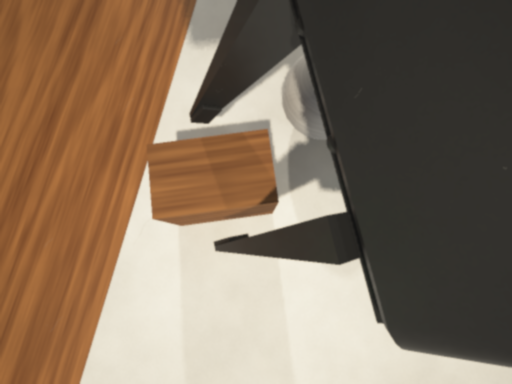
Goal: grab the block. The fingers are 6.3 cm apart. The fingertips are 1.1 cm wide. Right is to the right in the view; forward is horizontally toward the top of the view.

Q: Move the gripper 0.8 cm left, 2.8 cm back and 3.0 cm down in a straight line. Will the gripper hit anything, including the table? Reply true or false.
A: true
